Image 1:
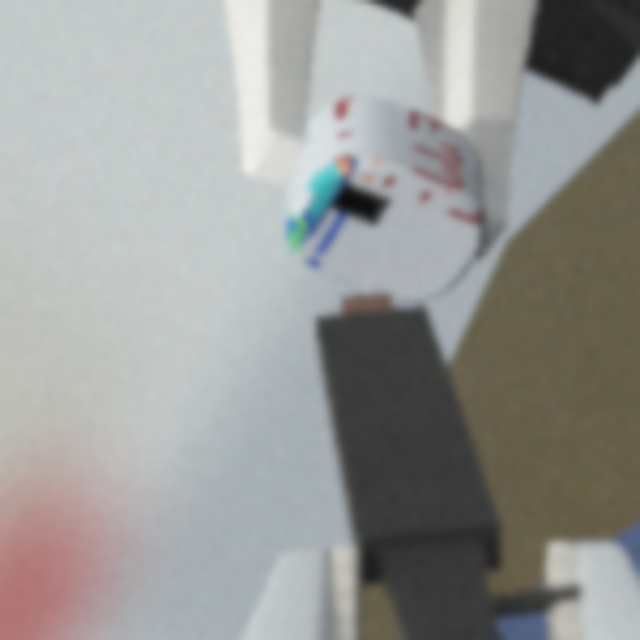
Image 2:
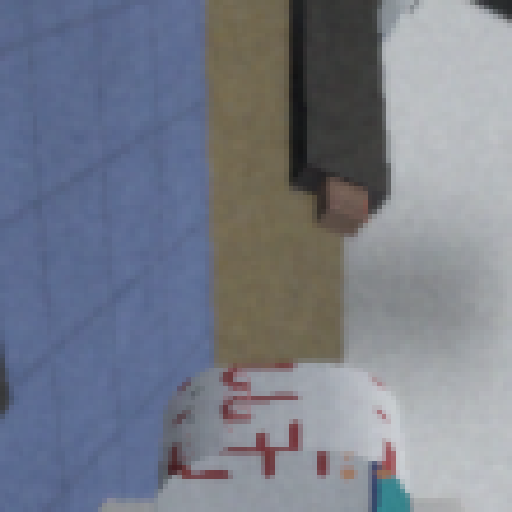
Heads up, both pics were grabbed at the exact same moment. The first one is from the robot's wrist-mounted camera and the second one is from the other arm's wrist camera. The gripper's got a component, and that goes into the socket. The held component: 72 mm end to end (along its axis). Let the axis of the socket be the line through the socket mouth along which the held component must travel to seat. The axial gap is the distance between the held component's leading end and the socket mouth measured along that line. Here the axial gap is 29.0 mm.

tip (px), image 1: (366, 308)
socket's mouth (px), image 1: (360, 204)
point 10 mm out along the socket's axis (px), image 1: (359, 251)
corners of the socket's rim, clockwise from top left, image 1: (346, 183), (390, 200), (374, 224), (330, 207)
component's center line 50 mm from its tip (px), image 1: (431, 559)
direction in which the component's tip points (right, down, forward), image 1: [-0.15, -0.58, 0.80]
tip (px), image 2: (341, 223)
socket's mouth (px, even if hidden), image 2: (332, 408)
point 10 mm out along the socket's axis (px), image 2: (328, 356)
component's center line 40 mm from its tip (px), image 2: (334, 20)
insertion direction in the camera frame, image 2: [0.02, 0.63, -0.78]
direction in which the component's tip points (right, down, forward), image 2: [0.01, 0.83, -0.55]
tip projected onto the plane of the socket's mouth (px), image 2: (353, 359)
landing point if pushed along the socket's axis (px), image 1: (367, 161)

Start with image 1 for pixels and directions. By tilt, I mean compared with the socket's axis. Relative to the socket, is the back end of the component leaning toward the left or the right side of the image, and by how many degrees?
Toward the right side, 7 degrees

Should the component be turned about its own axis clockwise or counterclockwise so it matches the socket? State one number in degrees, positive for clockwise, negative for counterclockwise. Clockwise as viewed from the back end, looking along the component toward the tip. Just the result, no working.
28

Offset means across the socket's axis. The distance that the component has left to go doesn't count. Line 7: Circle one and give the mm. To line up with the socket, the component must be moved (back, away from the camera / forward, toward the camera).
Back, away from the camera, 7.2 mm

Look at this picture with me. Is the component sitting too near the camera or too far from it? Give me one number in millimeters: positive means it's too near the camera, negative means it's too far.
+7.2 mm

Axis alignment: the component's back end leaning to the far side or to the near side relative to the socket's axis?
near side

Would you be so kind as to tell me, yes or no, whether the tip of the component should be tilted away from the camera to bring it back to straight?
No

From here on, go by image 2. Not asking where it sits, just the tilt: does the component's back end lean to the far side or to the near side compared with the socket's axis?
near side

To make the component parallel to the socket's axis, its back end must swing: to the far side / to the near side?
far side
